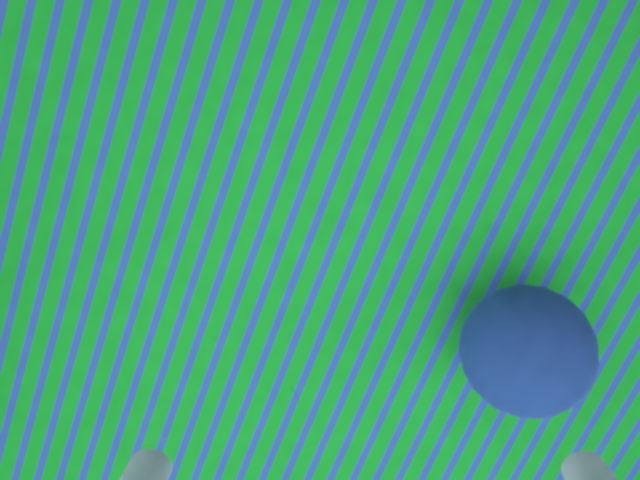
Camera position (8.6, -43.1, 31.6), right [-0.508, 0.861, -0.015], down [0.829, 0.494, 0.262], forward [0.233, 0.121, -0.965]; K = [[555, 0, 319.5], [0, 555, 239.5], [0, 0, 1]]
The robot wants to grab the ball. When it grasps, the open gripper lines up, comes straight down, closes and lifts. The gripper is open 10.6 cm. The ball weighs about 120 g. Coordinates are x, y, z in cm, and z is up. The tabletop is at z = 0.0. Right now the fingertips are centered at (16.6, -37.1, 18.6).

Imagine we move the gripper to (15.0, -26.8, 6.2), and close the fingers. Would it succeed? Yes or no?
No

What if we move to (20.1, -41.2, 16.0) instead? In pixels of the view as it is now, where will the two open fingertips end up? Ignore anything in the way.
(36, 435) and (362, 436)

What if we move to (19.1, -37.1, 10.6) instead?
(197, 384) and (448, 385)
